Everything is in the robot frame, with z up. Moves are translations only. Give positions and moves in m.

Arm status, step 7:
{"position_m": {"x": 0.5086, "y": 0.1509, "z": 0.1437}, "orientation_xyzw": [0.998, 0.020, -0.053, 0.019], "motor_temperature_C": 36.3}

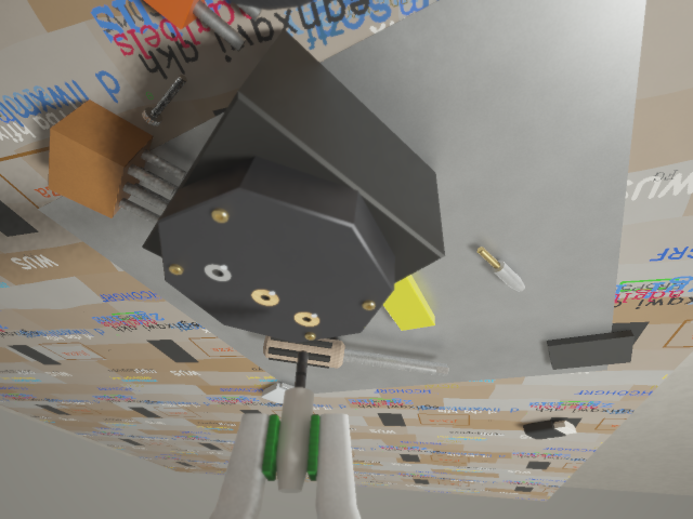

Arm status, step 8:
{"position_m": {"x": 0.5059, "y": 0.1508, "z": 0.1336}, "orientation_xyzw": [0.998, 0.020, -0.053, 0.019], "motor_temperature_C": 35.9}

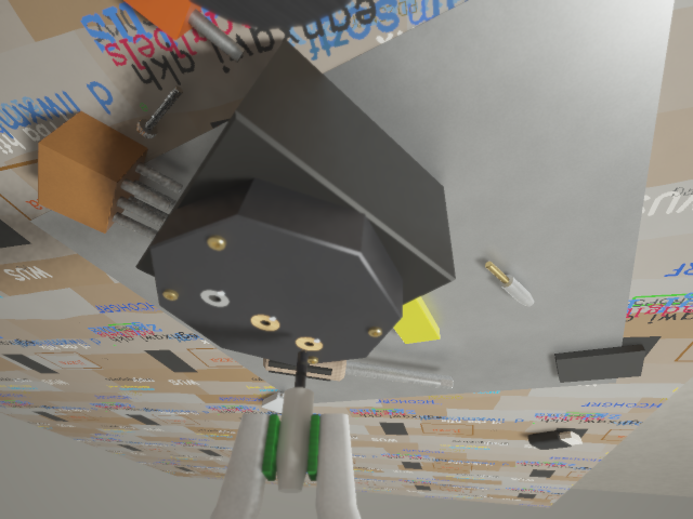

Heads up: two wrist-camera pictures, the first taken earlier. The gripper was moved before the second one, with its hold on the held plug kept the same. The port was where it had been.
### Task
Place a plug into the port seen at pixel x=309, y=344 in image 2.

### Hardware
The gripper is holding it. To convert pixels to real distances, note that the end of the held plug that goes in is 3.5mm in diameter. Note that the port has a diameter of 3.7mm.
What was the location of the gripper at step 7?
{"x": 0.5086, "y": 0.1509, "z": 0.1437}
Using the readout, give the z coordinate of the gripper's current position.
0.1336
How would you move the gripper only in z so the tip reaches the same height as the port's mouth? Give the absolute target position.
{"x": 0.5059, "y": 0.1508, "z": 0.1270}
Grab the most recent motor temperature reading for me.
35.9 C
